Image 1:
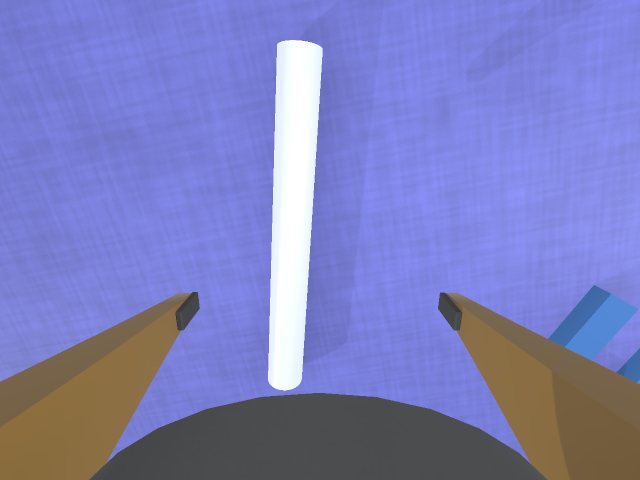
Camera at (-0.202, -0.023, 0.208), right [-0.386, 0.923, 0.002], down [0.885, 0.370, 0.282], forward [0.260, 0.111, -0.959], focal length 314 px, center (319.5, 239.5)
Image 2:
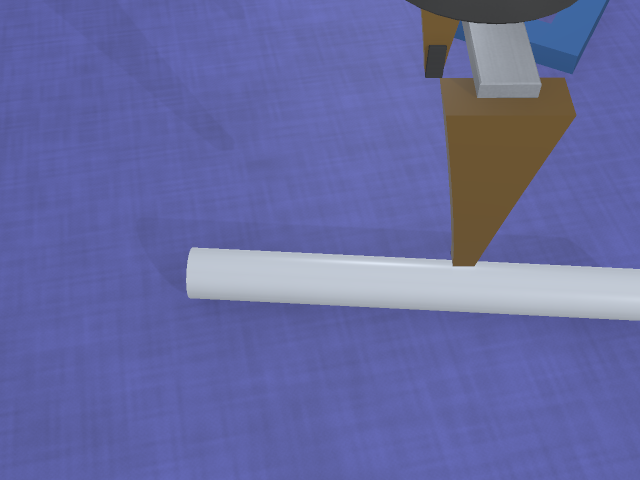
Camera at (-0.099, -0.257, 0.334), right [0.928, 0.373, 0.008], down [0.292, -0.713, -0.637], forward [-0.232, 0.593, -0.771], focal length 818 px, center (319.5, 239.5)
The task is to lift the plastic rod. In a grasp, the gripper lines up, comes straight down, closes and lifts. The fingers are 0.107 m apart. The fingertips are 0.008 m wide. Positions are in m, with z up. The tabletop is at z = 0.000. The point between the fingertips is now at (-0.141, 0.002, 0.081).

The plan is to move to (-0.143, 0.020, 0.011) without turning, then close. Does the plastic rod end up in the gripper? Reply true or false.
true

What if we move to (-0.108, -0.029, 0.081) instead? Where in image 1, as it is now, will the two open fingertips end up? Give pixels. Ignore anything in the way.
(113, 336) and (344, 336)

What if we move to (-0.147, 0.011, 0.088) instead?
(217, 303) and (469, 303)
